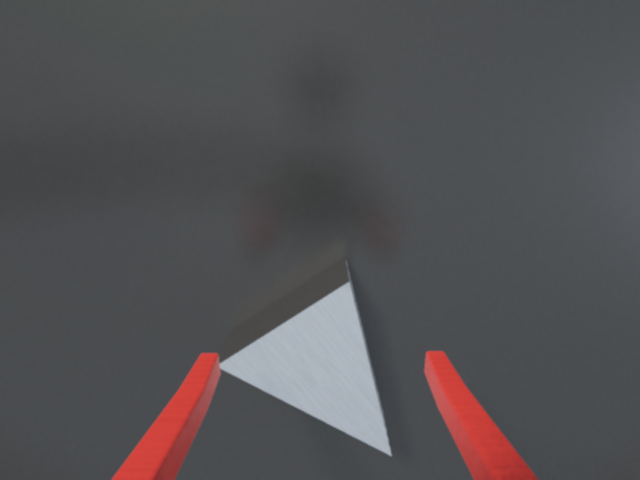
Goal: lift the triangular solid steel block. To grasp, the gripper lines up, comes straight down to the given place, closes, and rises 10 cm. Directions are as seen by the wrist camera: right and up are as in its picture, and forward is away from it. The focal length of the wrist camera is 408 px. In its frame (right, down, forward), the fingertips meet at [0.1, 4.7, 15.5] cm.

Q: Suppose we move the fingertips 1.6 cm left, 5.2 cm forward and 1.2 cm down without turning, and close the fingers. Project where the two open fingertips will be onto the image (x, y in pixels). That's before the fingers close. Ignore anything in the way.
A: [213, 356] and [367, 355]

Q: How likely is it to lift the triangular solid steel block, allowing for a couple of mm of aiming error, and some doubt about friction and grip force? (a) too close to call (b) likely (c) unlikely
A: a

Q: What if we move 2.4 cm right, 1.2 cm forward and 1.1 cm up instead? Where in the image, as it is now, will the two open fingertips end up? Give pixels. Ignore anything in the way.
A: [286, 327] and [477, 326]

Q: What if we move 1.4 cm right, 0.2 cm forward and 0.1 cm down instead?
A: [258, 364] and [460, 362]

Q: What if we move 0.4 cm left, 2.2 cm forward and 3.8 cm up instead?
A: [223, 262] and [403, 260]

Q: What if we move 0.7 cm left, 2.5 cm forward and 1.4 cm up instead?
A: [218, 316] and [395, 314]

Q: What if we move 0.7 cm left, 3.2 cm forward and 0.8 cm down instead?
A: [222, 361] and [392, 359]

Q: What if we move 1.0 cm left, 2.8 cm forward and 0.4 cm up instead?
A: [213, 335] and [387, 334]

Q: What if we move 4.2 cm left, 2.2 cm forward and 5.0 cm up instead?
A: [135, 232] and [316, 231]
